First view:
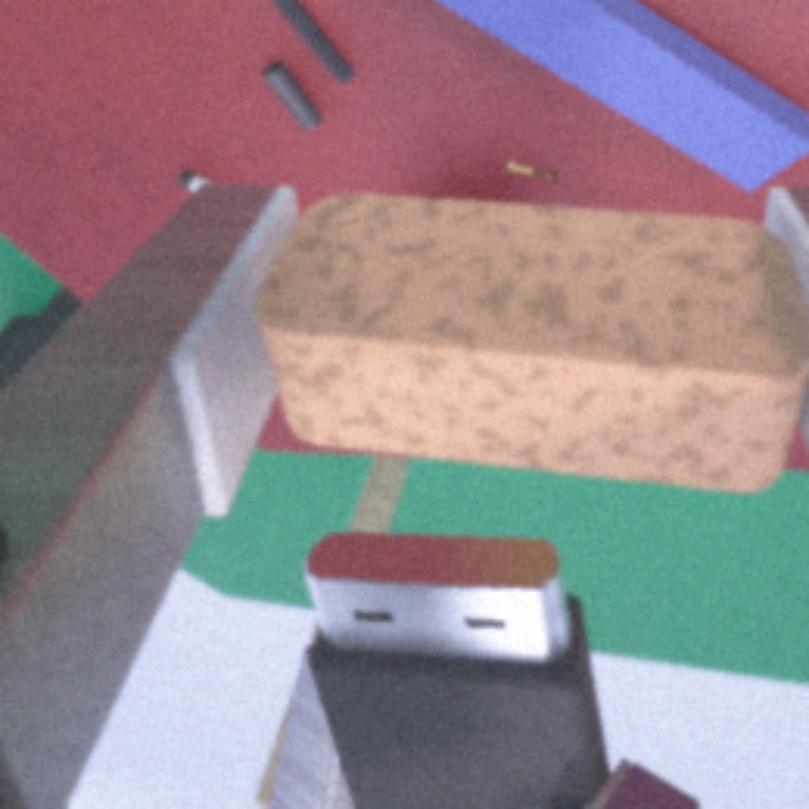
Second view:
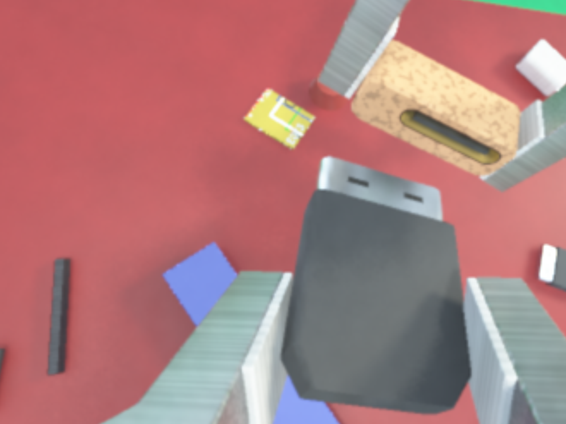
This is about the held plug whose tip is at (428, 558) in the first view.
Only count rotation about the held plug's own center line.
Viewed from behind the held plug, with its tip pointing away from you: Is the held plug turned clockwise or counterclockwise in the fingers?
clockwise
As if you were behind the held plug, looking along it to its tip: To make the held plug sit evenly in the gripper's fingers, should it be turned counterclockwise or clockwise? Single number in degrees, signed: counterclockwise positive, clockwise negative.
23
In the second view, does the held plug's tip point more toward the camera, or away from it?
away
